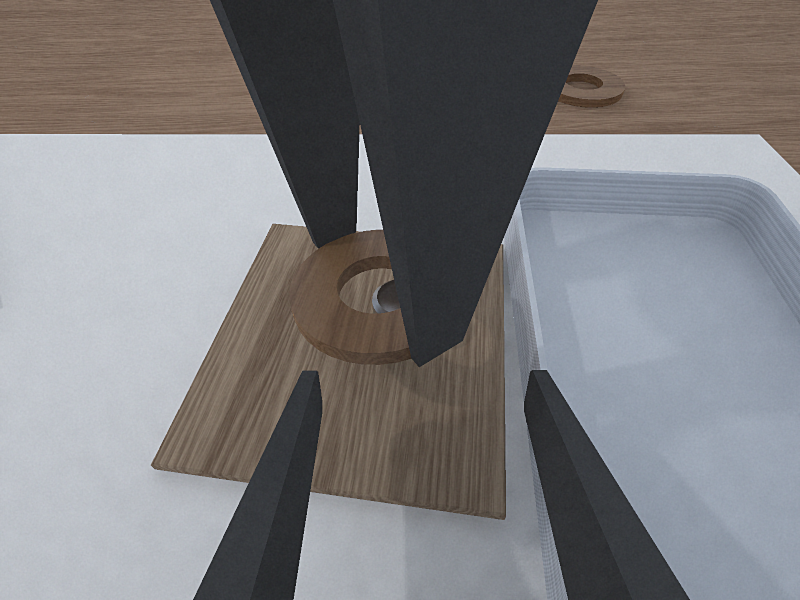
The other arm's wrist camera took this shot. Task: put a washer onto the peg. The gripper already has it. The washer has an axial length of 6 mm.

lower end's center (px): (379, 295)
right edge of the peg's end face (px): (424, 295)
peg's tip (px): (400, 296)
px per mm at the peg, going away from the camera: 1.9
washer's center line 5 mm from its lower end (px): (378, 285)
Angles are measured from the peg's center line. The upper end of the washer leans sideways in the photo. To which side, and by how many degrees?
Left, 2°
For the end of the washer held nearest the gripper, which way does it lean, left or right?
left
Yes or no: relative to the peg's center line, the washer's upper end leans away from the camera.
yes
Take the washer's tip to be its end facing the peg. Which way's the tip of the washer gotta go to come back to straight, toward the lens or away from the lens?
Away
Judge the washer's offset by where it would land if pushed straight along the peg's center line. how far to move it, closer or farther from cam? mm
farther, 9 mm
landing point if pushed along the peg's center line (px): (380, 313)
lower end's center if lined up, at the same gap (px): (400, 278)
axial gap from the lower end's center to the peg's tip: 10 mm
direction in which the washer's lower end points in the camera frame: [0.04, 0.70, 0.71]
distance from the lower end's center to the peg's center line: 12 mm
